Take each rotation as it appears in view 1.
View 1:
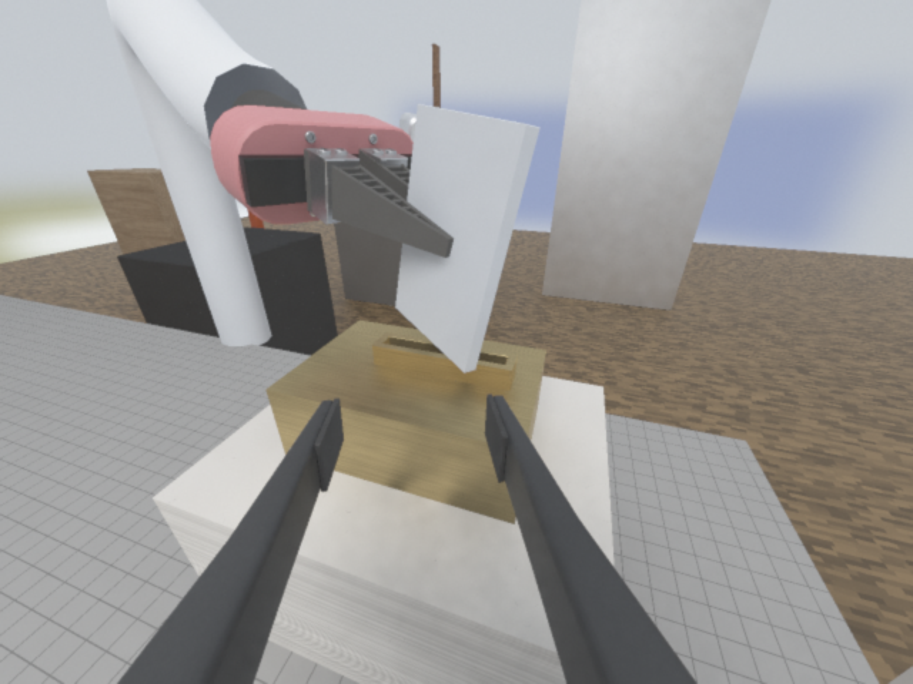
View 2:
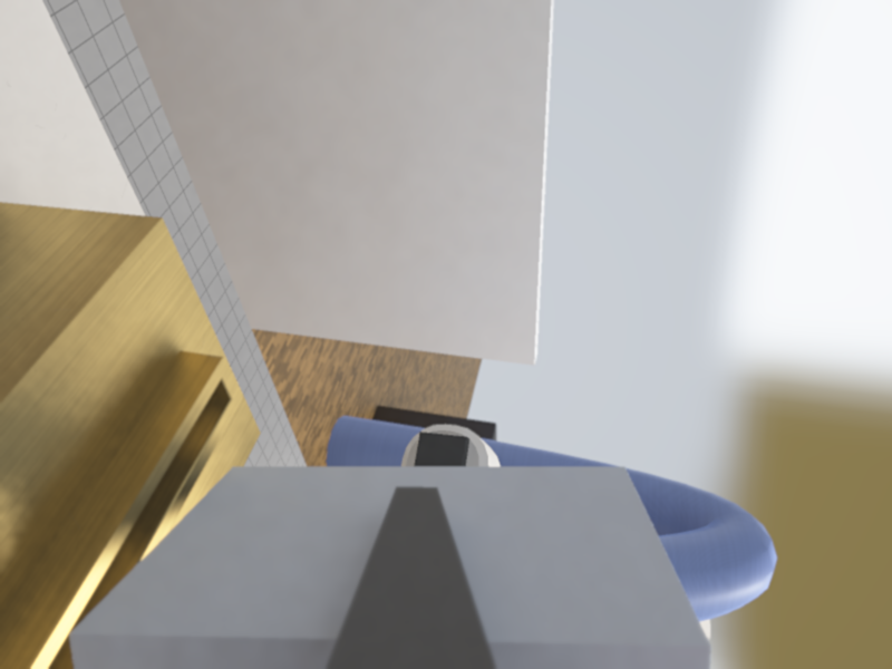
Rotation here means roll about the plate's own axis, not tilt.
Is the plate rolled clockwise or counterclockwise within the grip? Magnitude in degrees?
10.1 deg clockwise
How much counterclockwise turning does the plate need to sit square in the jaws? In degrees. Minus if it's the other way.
10.1
